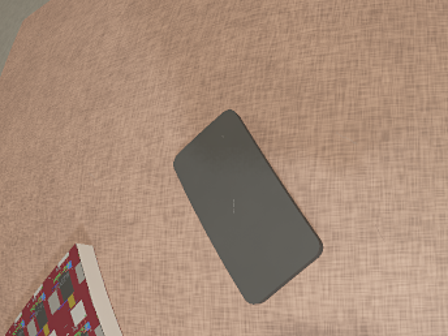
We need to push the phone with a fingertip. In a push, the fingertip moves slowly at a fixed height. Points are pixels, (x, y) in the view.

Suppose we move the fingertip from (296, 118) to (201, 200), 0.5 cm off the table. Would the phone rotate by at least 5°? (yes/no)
yes
